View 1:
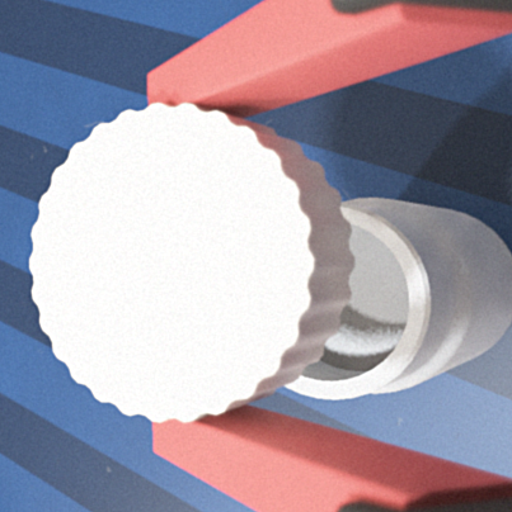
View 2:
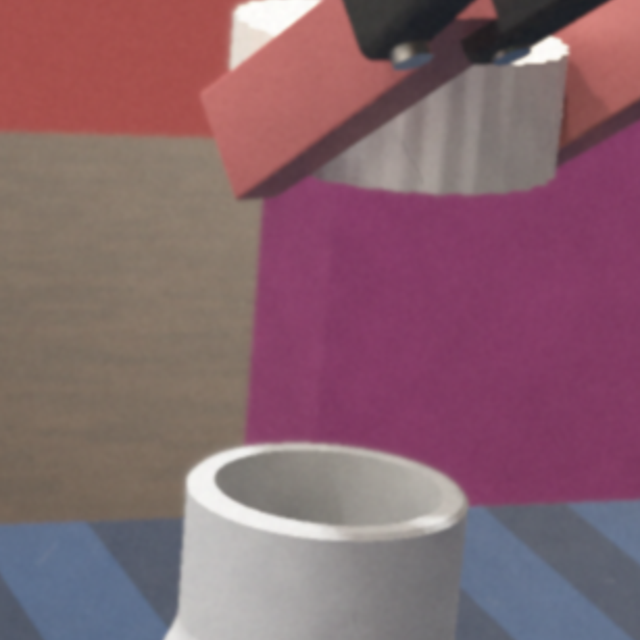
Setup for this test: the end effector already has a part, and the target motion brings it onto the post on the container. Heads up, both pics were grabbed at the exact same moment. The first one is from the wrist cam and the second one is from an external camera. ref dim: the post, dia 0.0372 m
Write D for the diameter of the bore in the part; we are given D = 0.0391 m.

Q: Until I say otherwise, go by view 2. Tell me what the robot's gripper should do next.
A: Shift the part 4 mm left and 7 mm to the near side. Then slide it straight on.
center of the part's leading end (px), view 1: (210, 262)
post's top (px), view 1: (324, 301)
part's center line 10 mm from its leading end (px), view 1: (178, 263)
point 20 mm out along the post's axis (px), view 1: (284, 306)
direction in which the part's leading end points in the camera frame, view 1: [0.60, -0.03, 0.80]
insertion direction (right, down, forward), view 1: [0.60, -0.03, 0.80]
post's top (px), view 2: (329, 486)
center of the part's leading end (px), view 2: (391, 154)
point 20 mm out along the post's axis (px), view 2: (342, 342)
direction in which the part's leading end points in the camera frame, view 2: [-0.13, 0.93, 0.34]
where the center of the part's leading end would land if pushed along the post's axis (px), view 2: (362, 473)
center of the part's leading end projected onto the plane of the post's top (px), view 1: (313, 260)
